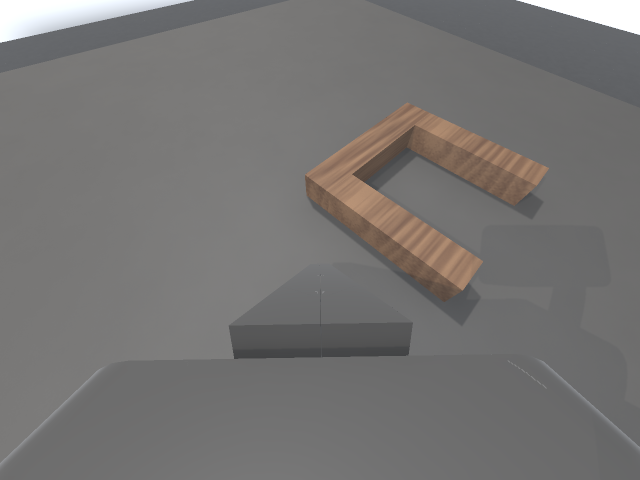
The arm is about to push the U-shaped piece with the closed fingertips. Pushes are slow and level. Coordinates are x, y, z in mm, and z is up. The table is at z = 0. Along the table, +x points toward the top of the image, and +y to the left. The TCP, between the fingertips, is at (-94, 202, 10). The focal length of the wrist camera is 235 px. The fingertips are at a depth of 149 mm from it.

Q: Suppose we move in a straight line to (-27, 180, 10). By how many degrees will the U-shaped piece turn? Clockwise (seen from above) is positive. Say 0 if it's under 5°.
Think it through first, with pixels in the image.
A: The push goes from (320, 275) to (347, 195).
In the image, it goes mostly up.
The center of mass is at (408, 174).
The push's line passes left of the center of mass.
Pushing up, left of the center of mass, turns it clockwise.
Answer: 8

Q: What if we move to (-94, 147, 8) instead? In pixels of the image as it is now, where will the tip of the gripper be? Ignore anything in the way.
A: (405, 276)

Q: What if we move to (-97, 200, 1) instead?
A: (323, 286)

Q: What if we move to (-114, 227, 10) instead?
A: (277, 308)

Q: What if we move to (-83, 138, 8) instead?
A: (415, 261)
